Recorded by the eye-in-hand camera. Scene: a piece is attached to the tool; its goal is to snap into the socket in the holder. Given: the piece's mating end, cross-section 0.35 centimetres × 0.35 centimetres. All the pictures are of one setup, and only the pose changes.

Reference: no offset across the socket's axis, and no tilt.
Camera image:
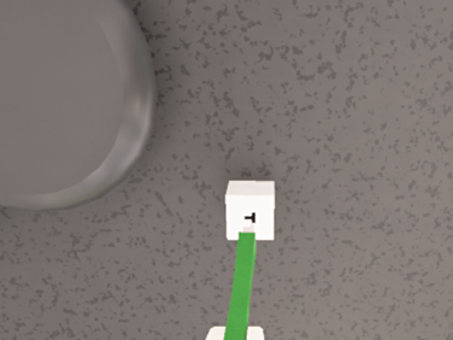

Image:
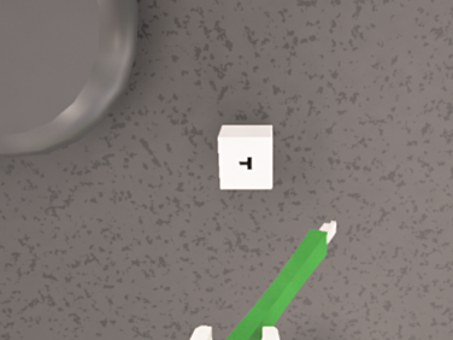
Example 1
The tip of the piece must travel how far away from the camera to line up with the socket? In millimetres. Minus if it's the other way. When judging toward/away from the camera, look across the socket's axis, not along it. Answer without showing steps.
-19
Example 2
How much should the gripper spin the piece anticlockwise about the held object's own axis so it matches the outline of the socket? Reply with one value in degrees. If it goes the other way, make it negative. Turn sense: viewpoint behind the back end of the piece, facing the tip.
0
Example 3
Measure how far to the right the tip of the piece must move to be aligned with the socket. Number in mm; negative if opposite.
-23
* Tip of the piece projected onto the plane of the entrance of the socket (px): (329, 223)

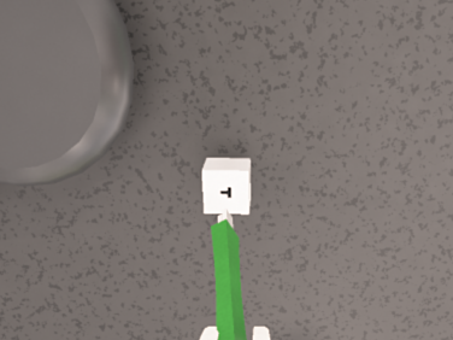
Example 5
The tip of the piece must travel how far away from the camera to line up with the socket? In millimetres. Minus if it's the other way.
0
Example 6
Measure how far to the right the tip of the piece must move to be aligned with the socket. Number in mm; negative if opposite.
-1
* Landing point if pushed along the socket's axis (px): (228, 192)

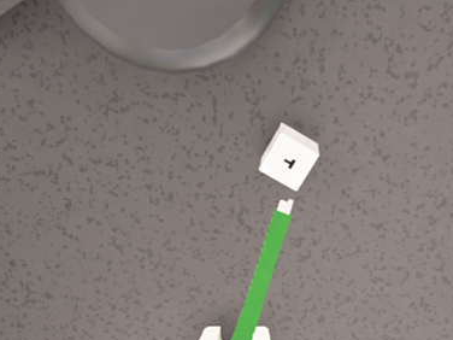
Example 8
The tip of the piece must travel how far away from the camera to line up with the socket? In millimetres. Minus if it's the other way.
-3
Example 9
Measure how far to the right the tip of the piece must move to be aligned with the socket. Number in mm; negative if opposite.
0
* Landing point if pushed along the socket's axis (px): (287, 170)

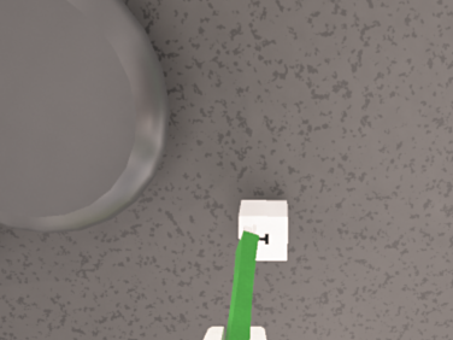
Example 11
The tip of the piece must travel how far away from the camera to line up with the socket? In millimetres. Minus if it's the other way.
4
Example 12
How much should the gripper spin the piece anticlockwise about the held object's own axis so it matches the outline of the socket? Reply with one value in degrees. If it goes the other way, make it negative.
18
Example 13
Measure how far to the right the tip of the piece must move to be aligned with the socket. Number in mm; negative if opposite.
4
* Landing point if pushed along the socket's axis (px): (249, 225)

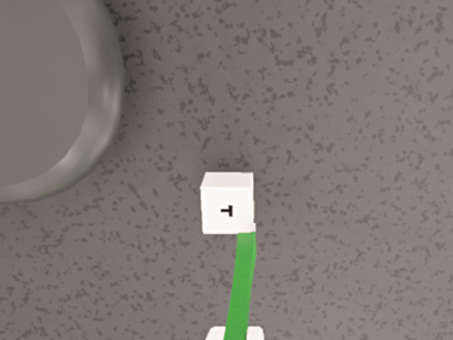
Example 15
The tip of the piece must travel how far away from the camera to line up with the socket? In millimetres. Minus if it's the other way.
-4
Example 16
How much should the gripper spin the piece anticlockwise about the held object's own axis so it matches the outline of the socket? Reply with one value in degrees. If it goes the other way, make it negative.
-2
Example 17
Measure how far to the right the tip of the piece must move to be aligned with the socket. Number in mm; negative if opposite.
-7
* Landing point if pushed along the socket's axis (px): (249, 226)

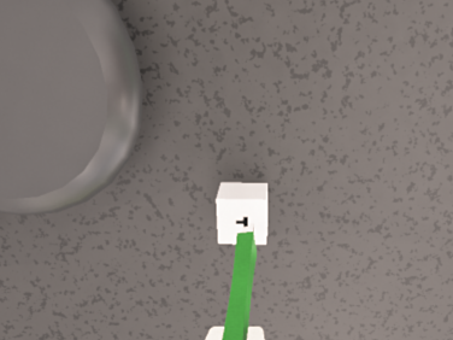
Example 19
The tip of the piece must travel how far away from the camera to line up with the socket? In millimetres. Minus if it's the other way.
-1
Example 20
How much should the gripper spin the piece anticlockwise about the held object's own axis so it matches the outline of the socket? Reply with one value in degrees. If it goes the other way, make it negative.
-6
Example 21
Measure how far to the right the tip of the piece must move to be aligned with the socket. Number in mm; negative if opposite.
-2
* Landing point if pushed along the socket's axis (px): (248, 225)

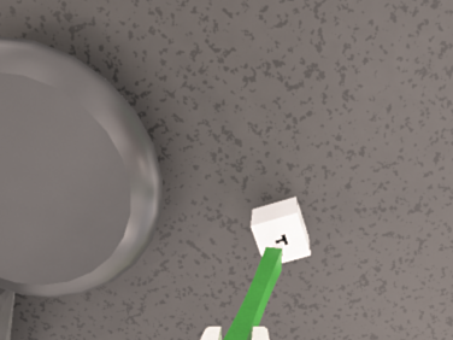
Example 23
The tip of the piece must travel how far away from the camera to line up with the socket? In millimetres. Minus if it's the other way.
-1
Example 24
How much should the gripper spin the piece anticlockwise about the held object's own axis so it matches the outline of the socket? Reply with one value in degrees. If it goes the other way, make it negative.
20
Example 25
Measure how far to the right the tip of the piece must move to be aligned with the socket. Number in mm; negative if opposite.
1
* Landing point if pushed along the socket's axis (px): (278, 243)
